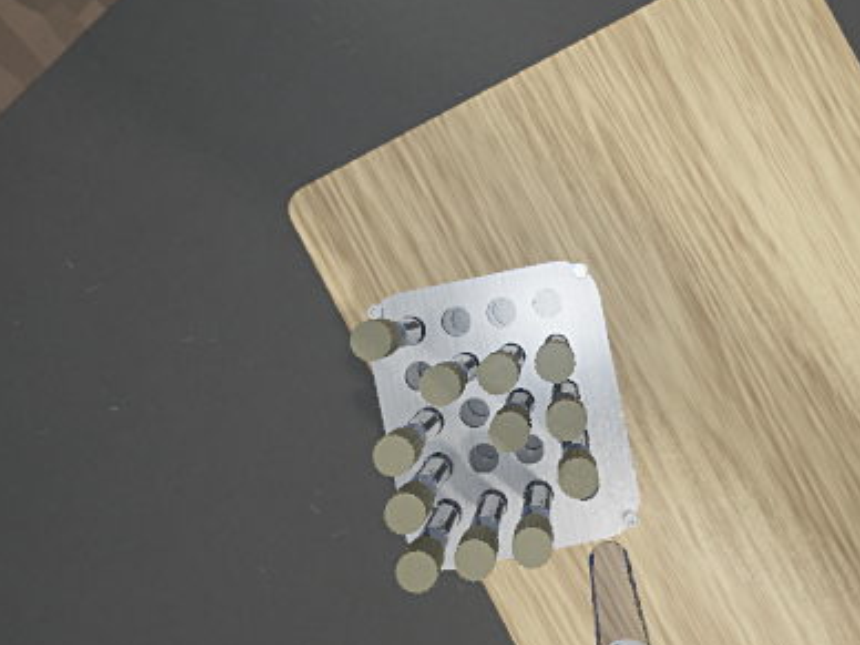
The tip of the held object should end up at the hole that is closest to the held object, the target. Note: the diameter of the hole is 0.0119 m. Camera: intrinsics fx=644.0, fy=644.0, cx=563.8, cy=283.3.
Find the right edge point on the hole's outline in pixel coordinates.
(599, 483)
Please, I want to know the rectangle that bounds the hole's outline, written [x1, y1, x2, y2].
[568, 470, 599, 500]
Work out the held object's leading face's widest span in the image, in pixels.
37 px
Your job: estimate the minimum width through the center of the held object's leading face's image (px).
36 px
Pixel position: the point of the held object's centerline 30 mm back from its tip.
(619, 620)
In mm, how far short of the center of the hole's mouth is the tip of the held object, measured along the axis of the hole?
Hard to tell from this far: probably 78 to 105 mm. A closer look would help.
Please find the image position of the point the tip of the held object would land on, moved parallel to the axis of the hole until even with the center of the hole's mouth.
(592, 466)
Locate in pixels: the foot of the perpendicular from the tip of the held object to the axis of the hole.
(596, 589)
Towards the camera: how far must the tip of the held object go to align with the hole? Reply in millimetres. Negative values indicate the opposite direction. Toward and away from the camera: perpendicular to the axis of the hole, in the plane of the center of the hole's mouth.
-6.8
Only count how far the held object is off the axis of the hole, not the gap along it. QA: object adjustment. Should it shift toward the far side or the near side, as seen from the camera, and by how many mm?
Far side, 6.8 mm
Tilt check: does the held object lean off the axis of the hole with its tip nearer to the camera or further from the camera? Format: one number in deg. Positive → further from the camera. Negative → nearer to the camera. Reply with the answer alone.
0
